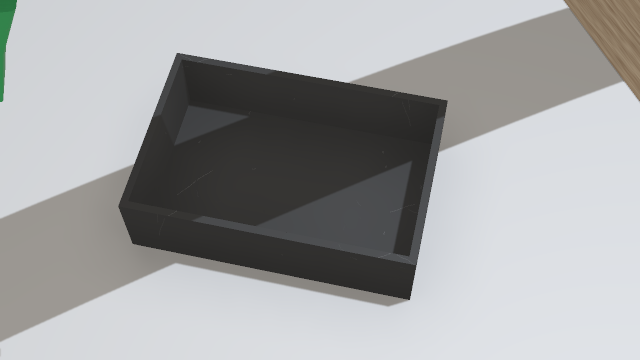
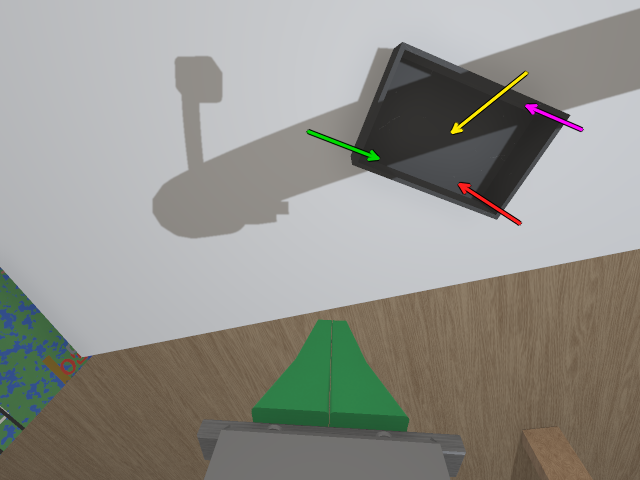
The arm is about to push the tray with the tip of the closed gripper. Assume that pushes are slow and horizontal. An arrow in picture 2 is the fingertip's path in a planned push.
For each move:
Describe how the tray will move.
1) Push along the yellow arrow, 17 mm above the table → It slides along with almost no turn.
